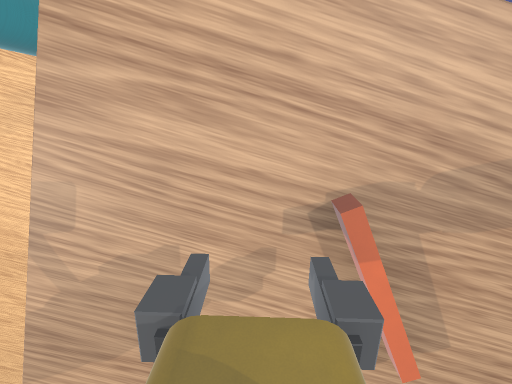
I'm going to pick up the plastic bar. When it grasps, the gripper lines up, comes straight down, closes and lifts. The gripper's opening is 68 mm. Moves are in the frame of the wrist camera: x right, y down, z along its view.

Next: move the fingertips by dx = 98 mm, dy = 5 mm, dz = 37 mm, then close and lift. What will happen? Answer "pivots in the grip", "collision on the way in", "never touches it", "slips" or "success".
success

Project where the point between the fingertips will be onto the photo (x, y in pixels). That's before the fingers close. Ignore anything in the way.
(379, 261)

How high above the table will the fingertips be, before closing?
11 mm
